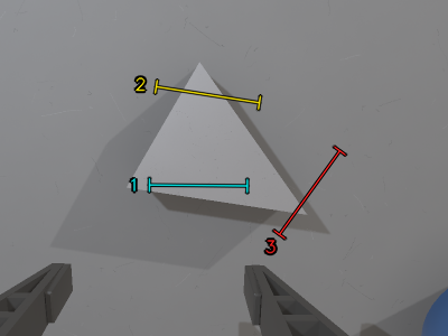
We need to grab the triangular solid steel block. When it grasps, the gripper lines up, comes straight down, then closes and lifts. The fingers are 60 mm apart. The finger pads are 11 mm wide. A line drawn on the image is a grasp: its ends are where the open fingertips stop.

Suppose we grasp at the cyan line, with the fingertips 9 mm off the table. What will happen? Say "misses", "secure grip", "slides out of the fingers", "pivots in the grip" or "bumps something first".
bumps something first
